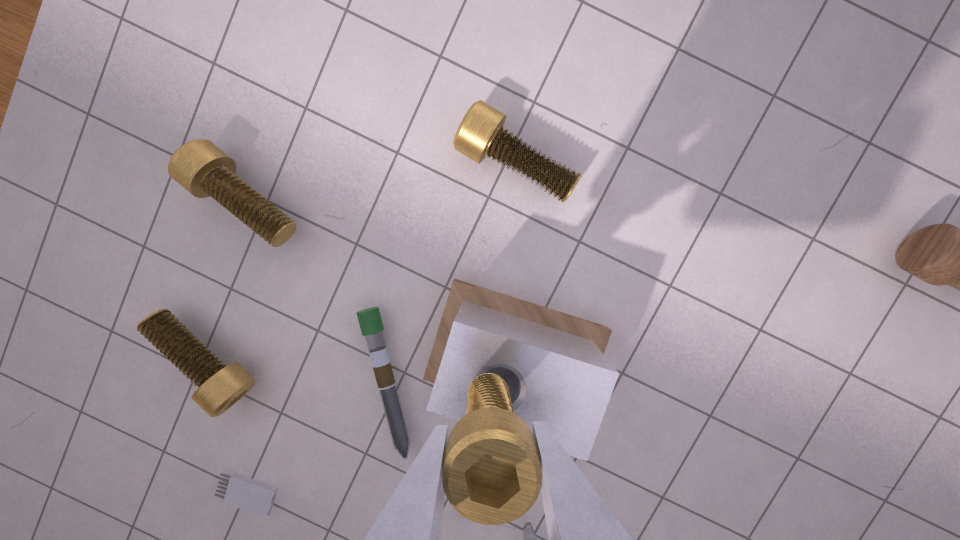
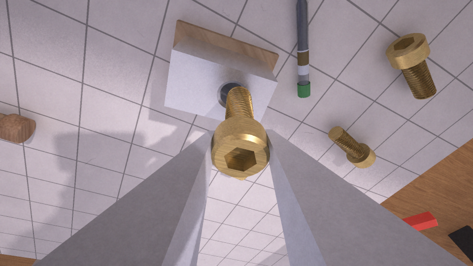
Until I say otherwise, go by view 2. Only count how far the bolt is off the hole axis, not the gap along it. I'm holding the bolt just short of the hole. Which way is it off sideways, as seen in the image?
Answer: Right.
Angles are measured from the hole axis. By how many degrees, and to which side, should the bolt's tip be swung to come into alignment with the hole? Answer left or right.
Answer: 2 degrees, left
